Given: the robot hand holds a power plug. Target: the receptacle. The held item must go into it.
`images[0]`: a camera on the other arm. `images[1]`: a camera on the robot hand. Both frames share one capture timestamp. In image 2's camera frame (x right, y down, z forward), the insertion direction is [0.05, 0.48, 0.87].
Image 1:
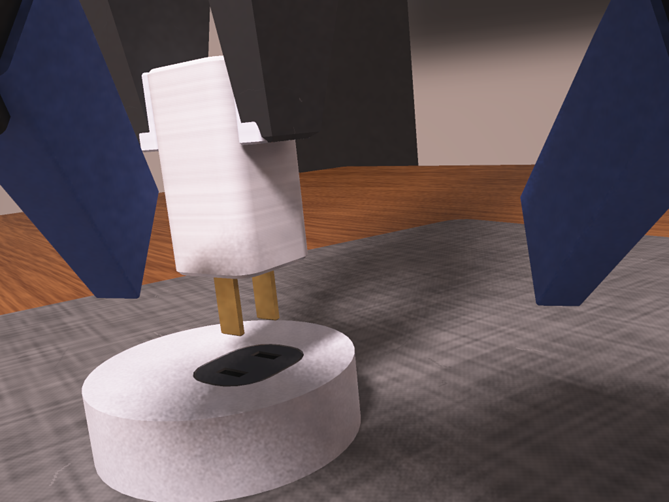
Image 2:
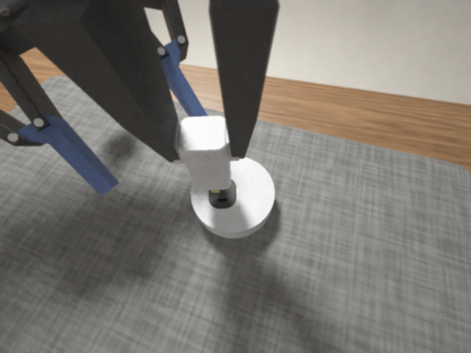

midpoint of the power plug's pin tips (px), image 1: (251,326)
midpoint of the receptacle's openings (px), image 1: (249,363)
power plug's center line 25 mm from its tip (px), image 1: (238,226)
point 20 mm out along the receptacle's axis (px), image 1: (240,287)
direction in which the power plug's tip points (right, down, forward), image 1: [0.10, 0.98, 0.18]
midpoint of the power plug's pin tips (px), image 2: (215,184)
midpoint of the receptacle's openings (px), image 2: (222,192)
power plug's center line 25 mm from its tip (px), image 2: (211,168)
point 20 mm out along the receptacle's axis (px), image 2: (219,181)
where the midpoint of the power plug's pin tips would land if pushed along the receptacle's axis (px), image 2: (217,190)
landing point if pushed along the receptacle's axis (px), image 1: (256,368)
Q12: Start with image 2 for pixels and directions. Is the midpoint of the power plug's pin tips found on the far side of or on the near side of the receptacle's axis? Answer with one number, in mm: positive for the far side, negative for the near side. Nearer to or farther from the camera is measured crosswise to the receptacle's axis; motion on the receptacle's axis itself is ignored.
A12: +3
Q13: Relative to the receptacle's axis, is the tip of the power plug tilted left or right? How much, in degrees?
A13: left, 0.6°
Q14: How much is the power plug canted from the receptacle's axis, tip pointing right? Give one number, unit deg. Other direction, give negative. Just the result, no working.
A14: -0.6
